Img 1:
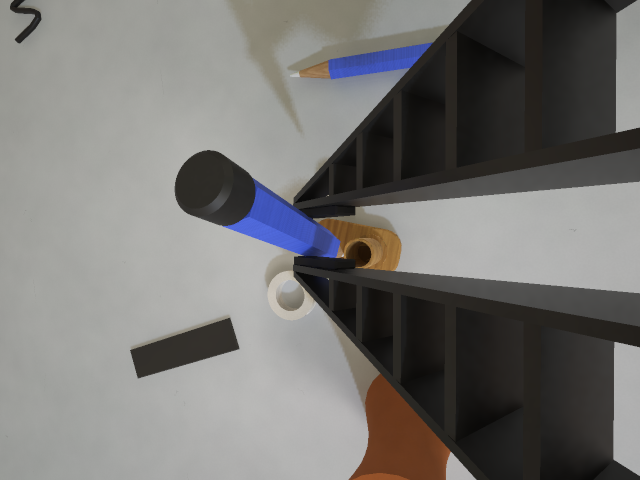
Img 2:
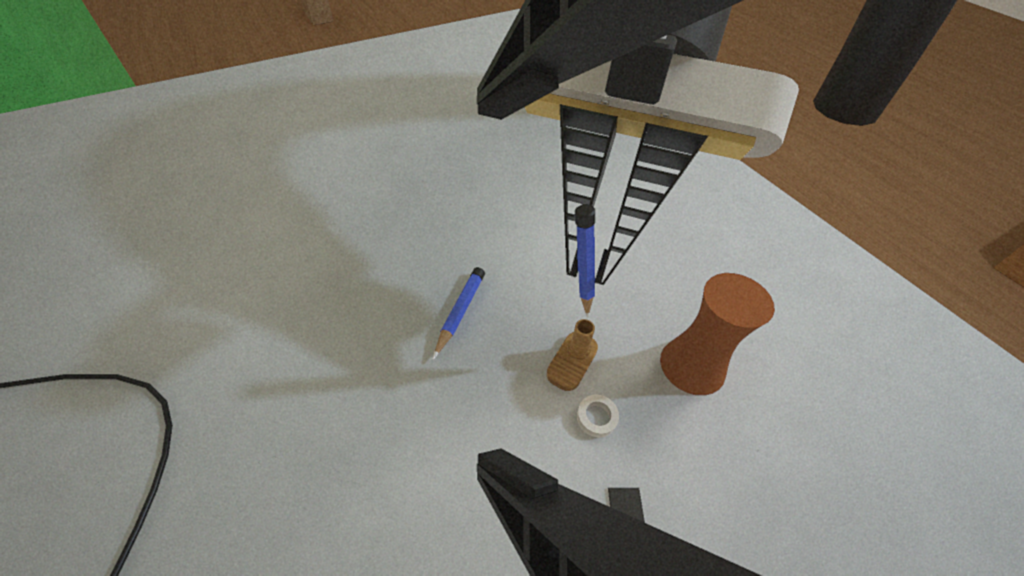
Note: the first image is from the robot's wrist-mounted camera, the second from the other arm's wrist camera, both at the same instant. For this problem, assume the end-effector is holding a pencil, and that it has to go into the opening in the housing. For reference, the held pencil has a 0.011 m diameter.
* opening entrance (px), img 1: (358, 254)
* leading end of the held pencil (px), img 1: (342, 255)
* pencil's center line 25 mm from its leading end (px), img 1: (324, 245)
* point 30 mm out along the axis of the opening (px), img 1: (341, 257)
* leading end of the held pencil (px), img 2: (587, 317)
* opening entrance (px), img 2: (585, 326)
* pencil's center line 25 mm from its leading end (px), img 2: (586, 292)
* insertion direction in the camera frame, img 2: [-0.03, 0.62, 0.78]
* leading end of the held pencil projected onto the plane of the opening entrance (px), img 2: (583, 330)
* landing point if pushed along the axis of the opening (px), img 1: (351, 253)
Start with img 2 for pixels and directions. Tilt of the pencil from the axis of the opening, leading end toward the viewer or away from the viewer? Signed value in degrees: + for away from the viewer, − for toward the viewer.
0
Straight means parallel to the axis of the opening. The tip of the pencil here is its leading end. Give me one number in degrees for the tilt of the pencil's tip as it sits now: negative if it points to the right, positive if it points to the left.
-10°
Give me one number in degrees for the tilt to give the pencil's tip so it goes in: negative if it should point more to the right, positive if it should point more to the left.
+10°
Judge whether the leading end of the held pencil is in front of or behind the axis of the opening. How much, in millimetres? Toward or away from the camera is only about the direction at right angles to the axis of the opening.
in front, 3.0 mm
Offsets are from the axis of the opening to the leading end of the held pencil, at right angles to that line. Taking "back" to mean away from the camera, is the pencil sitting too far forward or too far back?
too far forward
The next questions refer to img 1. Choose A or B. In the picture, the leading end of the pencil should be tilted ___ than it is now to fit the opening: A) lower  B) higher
B
